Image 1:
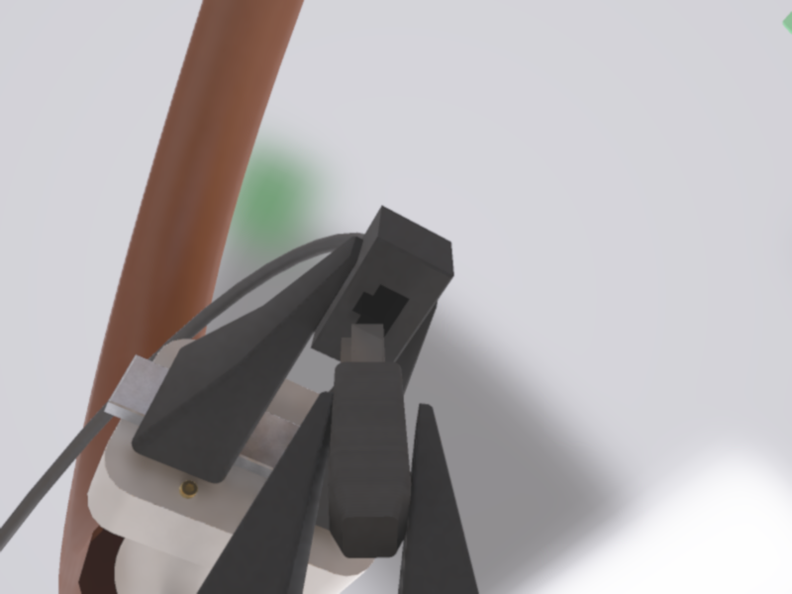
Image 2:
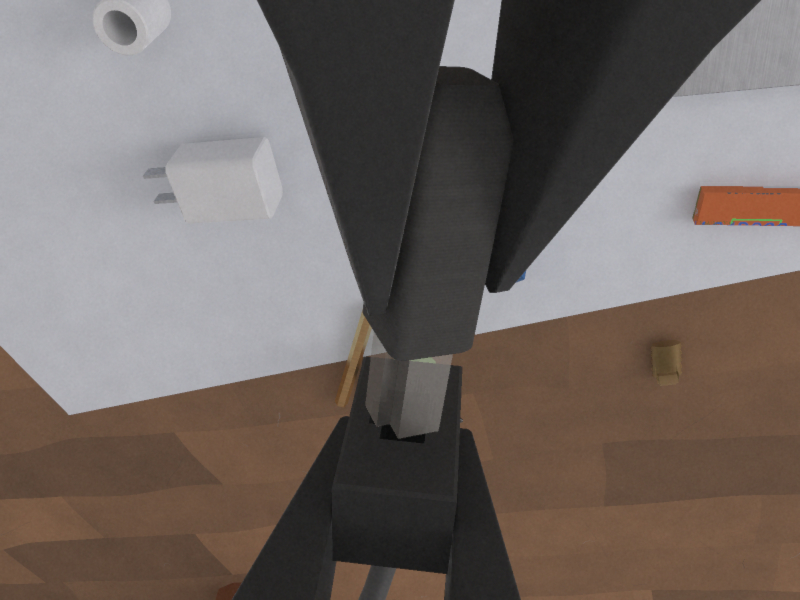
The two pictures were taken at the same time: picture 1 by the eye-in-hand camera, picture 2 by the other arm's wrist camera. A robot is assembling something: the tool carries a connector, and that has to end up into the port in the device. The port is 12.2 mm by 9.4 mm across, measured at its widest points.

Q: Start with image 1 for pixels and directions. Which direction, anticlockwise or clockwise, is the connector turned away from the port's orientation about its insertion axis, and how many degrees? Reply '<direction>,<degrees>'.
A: anticlockwise,27.6

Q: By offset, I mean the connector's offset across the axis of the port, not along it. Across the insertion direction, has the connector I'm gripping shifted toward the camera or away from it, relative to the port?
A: It has shifted away from the camera.

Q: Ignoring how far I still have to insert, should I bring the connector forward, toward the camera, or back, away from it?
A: I should bring it forward.

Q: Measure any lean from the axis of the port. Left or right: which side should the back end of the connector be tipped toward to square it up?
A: Left

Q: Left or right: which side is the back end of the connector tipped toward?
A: Right

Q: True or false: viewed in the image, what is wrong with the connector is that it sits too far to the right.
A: False

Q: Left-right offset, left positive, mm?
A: 2.2 mm
